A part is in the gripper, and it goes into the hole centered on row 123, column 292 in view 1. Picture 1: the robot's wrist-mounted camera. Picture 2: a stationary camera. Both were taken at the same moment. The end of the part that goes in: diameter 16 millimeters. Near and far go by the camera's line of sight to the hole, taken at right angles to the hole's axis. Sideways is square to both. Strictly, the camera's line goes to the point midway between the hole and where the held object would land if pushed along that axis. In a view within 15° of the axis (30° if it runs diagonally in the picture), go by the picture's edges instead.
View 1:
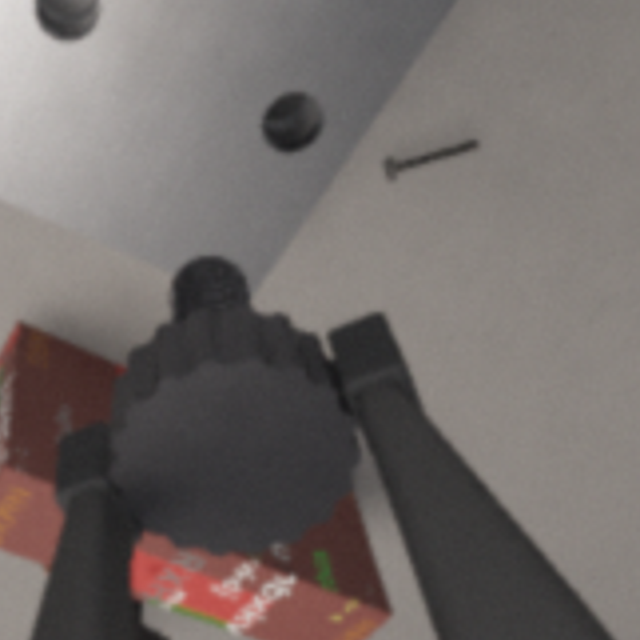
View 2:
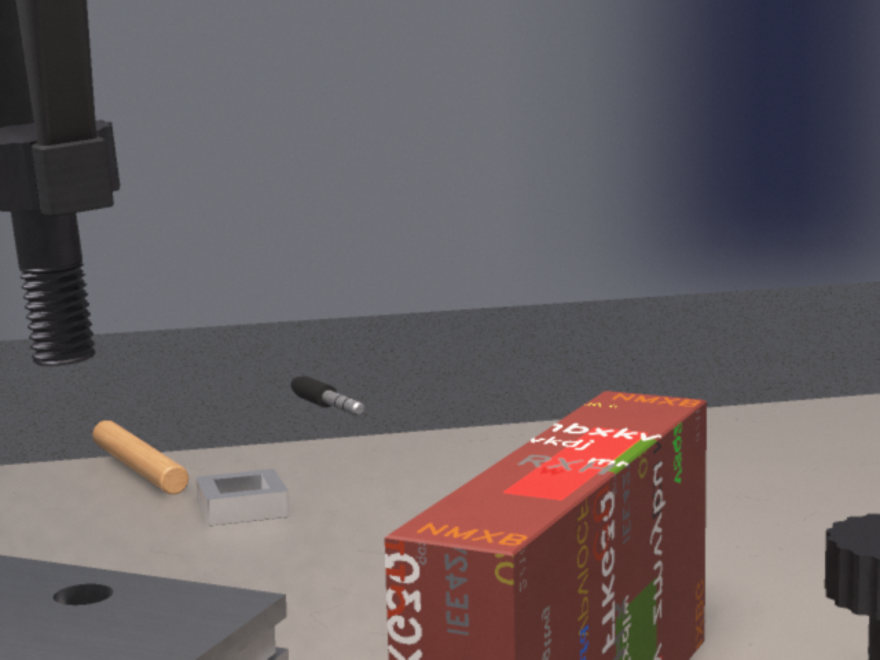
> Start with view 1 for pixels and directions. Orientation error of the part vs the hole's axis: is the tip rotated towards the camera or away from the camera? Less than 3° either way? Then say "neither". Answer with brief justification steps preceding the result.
If it were straight, the part would be seen about 32° from end-on
It's seen about 28° from end-on
Its back end leans 32 - 28 = 4° towards the camera, so its tip points away from the camera
Answer: away
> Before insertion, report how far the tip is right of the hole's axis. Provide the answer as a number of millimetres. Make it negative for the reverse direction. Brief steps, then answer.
Tip at [207, 289], hole at [292, 123]
Gap along the axis ≈ 73.3 mm
Pushed straight in, it lands at [179, 141]
Its miss has a component of 114.1 px left
Scale that way ≈ 3.93 px/mm
Offset = 114.1 / 3.93 = 29.0 mm
Answer: -29.0
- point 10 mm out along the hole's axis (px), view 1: [299, 138]
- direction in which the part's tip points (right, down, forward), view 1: [0.02, -0.59, 0.81]
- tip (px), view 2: [64, 358]
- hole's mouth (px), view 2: [83, 594]
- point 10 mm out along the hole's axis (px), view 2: [80, 559]
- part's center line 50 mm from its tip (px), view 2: [35, 159]
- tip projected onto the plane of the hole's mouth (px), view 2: [84, 634]
